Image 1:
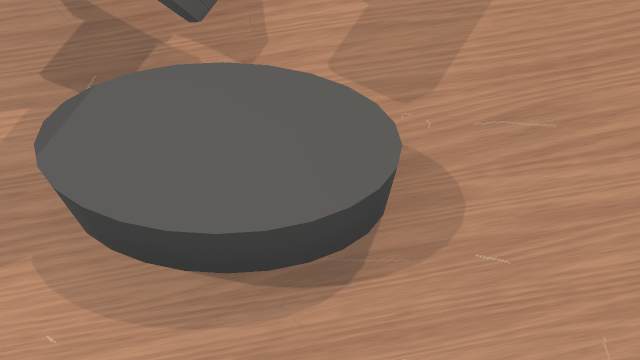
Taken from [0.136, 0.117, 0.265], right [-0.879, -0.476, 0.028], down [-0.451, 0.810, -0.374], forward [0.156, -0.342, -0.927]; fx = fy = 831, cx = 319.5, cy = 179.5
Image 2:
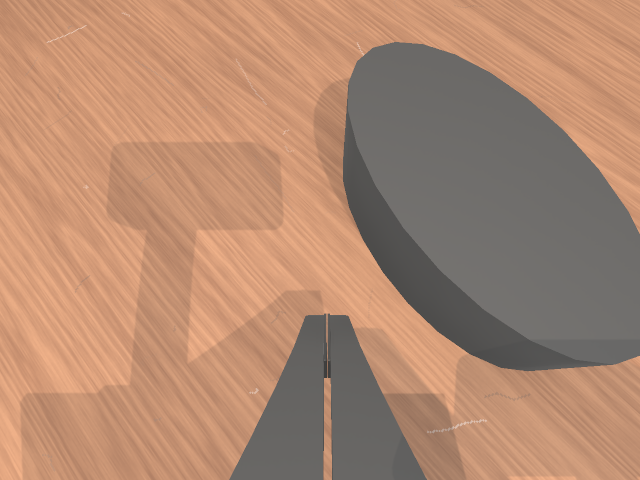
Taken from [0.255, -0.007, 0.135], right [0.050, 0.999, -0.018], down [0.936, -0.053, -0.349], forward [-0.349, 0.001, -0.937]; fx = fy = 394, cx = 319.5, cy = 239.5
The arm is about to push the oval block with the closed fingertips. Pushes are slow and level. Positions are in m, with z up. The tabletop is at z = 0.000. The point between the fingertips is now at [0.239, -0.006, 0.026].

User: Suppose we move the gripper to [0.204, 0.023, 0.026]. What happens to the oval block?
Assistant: It slides, and turns clockwise by about 15° (seen from above).

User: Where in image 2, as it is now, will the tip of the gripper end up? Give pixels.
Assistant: [413, 202]

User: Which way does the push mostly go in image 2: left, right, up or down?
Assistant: up
